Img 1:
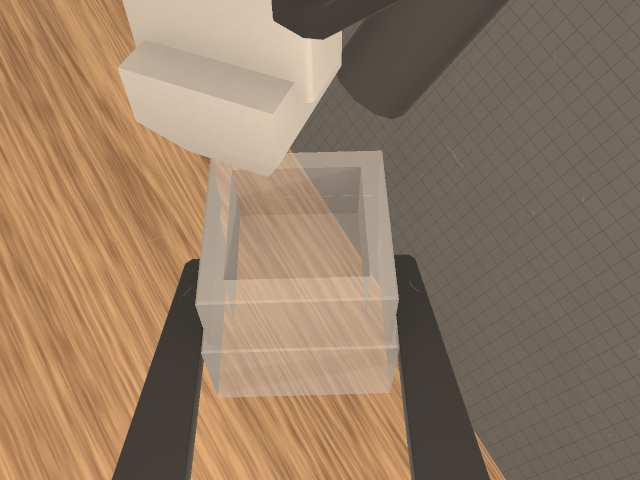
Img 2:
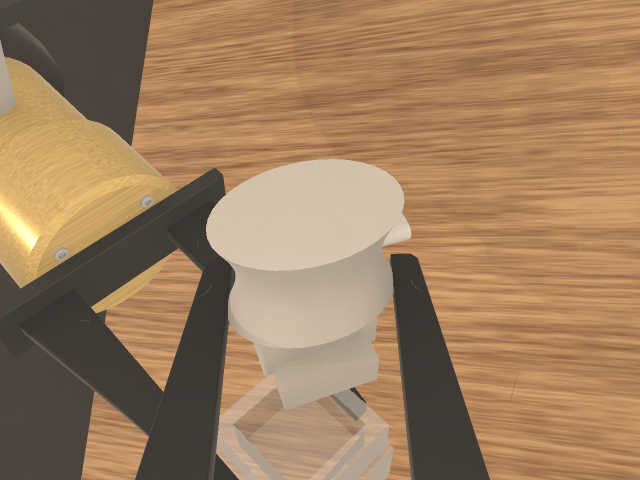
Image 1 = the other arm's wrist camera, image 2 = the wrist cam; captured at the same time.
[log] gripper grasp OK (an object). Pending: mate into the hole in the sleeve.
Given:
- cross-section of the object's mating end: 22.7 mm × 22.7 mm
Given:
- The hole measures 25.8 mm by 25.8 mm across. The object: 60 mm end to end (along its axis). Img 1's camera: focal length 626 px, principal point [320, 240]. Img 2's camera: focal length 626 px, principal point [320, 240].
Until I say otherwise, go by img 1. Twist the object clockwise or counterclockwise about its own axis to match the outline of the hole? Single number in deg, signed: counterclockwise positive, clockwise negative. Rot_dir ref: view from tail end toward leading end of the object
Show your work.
Across its leading end, its midline runs from [209, 121] to [288, 145]
Matched to the hole, that would run from [203, 134] to [292, 132]
So it's rolled about 25° clockwise
So: 25

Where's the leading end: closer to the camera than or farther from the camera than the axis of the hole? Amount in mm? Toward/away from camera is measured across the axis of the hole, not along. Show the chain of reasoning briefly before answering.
Img 1: leading end at [248, 133], hole at [296, 219]
Img 2: leading end at [316, 371], hole at [299, 424]
Let g be the gap along the axis, d the offset away from img 1's camera, and s the offset to the right in img 1
s ≈ -6.8 mm
In img 1 it looks 14.3 mm out along the axis: 0.61 g + 0.79 d + 0.04 s = 14.3
In img 2 it looks 12.1 mm out along the axis: 0.41 g - 0.68 d - 0.61 s = 12.1
Solving: g = 21.9 mm, d = 1.5 mm
So: Farther, 1.5 mm

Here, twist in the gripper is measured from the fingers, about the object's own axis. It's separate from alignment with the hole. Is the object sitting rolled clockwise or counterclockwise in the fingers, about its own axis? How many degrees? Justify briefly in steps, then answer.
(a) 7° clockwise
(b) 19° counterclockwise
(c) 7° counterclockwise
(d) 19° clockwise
Across its leading end, its midline runs from [209, 121] to [288, 145]
Square in the fingers, that would run from [218, 112] to [279, 155]
So it's rolled about 19° counterclockwise
So: b

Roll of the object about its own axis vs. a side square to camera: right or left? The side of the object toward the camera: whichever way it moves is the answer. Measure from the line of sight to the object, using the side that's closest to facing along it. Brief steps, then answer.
Across its leading end, its midline runs from [209, 121] to [288, 145]
Square to the camera, that would run from [203, 138] to [291, 127]
So it's rolled about 33° left
So: Left
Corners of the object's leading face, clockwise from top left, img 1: [229, 93], [306, 116], [268, 177], [187, 150]
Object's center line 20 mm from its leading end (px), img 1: [232, 26]
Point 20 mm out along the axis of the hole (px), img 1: [291, 145]
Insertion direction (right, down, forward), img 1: [0.01, 0.58, 0.81]
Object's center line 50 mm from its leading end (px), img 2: [308, 244]
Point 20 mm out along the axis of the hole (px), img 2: [295, 390]
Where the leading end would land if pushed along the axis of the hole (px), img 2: [319, 409]
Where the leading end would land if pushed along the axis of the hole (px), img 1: [260, 217]
